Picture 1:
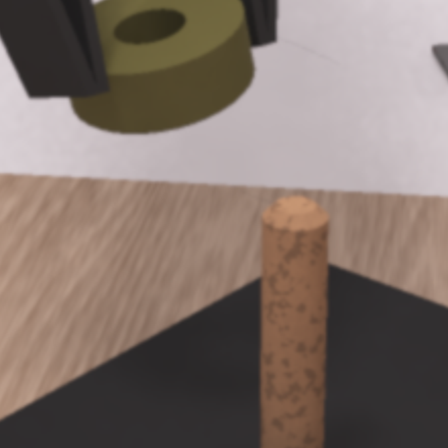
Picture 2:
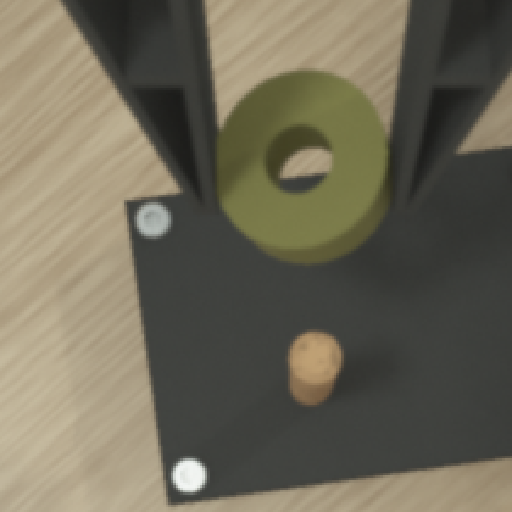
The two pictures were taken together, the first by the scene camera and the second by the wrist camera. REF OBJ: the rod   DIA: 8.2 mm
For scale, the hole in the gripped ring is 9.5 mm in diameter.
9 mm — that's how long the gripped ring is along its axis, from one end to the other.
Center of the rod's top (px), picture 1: (295, 204)
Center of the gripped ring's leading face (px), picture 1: (163, 85)
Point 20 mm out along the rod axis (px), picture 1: (298, 51)
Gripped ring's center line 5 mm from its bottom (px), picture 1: (155, 52)
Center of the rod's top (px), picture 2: (315, 356)
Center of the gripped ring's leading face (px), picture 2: (311, 180)
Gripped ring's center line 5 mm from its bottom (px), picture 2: (304, 169)
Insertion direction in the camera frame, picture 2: [0.00, -0.01, 1.00]
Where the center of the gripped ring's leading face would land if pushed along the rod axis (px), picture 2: (310, 200)
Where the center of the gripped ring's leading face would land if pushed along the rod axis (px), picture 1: (164, 149)
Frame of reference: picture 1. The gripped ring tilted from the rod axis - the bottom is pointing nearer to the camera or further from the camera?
Further
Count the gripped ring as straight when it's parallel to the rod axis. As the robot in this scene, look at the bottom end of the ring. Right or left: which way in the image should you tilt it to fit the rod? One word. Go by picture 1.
left
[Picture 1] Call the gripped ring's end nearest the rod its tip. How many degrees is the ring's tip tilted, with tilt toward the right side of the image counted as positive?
10°
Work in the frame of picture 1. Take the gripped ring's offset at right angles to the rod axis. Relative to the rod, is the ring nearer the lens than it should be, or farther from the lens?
Farther
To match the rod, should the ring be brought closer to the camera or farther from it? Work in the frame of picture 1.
Closer
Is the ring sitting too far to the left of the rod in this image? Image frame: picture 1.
Yes
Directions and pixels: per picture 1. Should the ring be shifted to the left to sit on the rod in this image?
No
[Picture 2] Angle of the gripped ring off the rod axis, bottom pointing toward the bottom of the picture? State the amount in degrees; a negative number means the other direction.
0
